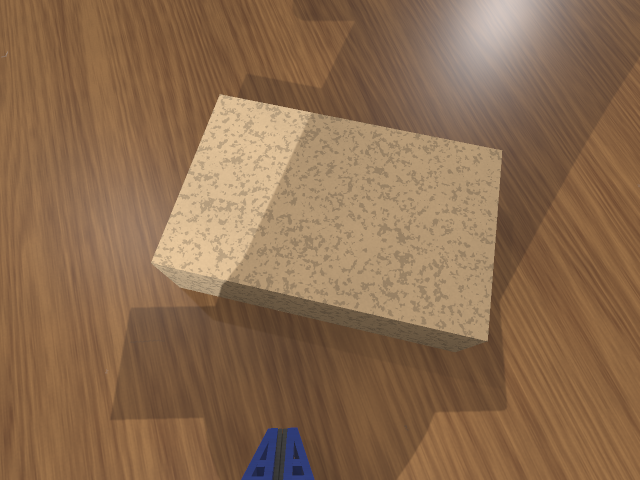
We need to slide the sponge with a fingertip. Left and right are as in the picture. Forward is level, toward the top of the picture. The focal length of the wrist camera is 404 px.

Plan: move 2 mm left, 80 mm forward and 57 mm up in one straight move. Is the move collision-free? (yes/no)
yes
